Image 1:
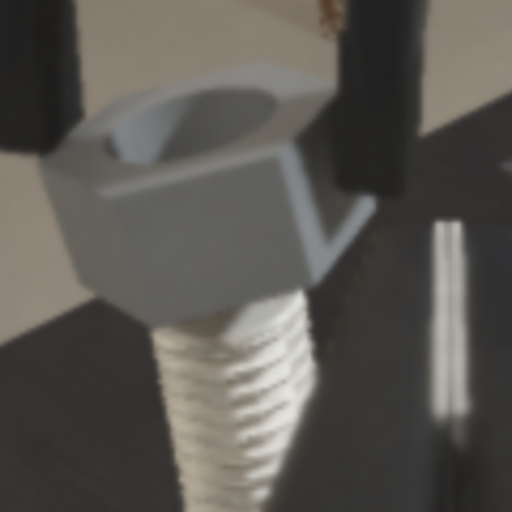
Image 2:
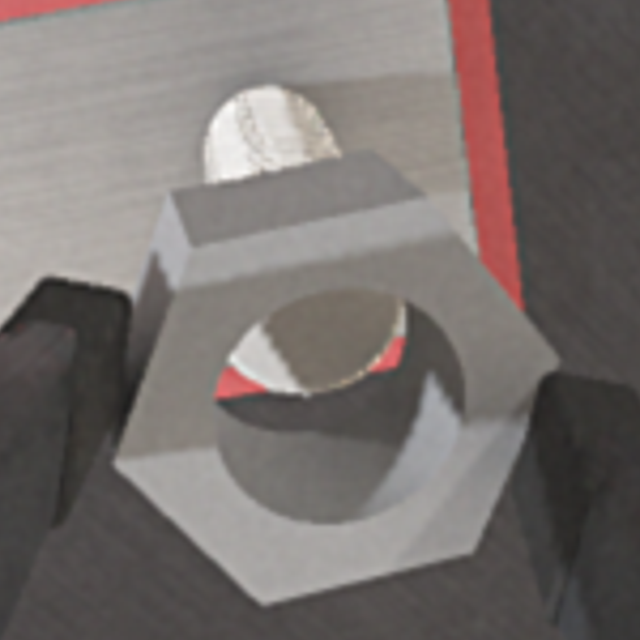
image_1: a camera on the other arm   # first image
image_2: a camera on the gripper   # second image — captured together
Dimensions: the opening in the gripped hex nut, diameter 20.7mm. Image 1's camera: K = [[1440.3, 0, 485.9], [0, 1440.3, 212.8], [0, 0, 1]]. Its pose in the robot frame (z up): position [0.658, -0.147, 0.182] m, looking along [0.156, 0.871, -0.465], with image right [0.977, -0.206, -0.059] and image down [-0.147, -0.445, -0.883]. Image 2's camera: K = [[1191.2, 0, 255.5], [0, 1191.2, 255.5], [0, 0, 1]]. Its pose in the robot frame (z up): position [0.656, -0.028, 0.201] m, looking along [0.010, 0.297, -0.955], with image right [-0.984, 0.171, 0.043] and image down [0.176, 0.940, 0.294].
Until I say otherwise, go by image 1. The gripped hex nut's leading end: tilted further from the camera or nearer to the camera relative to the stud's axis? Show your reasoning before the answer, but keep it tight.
Leading end at [229, 248]
10 mm back along its center line: [207, 176]
If it were straight, that would be at [218, 175]
The difference has a component of 1.5 px further from the camera
At about 3.55 px/mm, that's 1.5 / 3.55 = 0.4 mm
Its tail end leans asin(0.4 / 10) = 2° that way, so its leading end points nearer to the camera
So: nearer
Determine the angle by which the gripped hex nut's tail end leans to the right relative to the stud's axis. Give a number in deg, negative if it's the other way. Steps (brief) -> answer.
Leading end at [229, 248]
10 mm back along its center line: [207, 176]
If it were straight, that would be at [218, 175]
The difference has a component of 10.2 px to the left
At about 8.51 px/mm, that's 10.2 / 8.51 = 1.2 mm
Its tail end leans asin(1.2 / 10) = 7° that way, so its leading end points to the right
So: -7
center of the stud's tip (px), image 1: [225, 296]
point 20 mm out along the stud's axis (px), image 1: [201, 152]
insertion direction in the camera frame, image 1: [0.06, 0.88, 0.47]
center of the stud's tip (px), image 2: [307, 305]
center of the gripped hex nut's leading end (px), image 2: [298, 332]
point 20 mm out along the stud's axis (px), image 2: [328, 386]
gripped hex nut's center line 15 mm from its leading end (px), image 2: [335, 399]
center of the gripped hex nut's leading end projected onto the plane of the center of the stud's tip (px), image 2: [293, 308]
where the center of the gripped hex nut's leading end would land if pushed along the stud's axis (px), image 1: [237, 295]
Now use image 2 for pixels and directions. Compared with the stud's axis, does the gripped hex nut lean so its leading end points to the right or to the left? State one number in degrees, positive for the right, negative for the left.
-7
